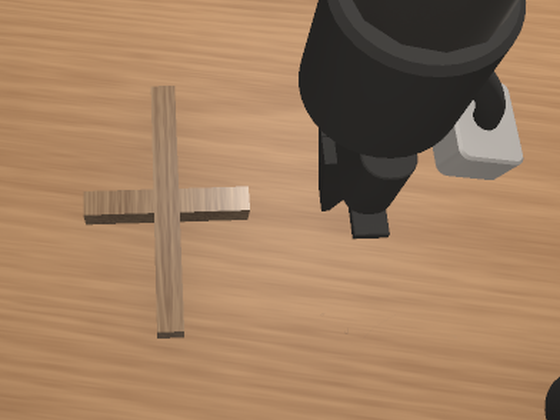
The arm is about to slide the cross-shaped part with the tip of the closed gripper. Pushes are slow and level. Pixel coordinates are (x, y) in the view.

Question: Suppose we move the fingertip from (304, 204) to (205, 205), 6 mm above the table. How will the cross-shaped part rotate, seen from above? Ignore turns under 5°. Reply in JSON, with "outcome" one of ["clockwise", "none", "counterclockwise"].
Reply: {"outcome": "none"}

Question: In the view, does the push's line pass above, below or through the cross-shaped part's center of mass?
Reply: Through it

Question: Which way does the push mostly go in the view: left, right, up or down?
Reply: left
